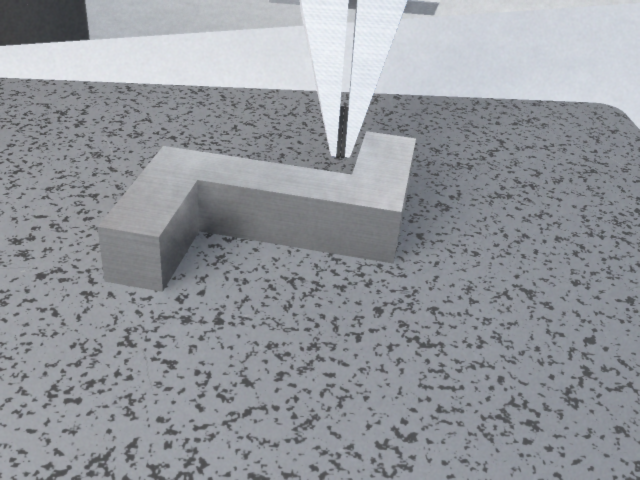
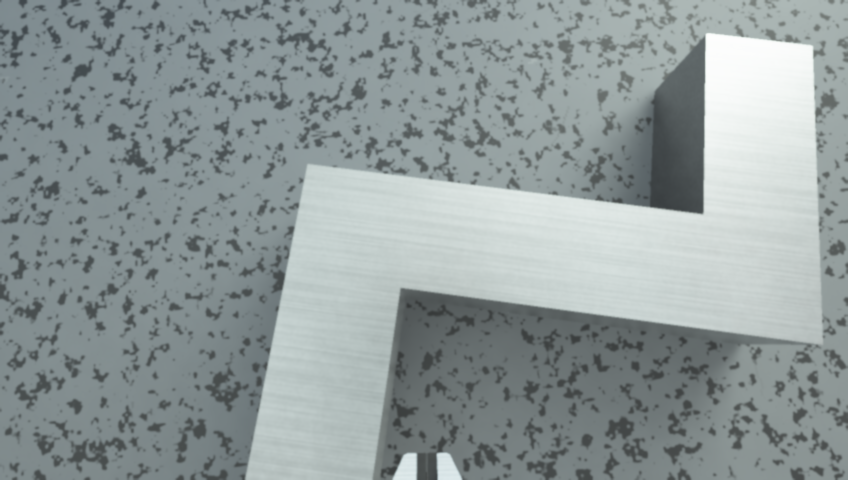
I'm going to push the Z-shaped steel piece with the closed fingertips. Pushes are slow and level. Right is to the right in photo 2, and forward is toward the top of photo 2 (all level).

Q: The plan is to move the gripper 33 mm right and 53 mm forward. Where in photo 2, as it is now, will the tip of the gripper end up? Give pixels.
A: (547, 253)

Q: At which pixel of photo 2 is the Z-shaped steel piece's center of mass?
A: (539, 260)

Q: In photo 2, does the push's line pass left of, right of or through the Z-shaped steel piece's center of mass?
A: Through it

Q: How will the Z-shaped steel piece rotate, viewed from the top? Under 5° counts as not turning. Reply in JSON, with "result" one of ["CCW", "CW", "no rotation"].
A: {"result": "no rotation"}

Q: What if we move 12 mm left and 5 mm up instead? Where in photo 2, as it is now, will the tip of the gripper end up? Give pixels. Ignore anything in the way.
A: (376, 466)
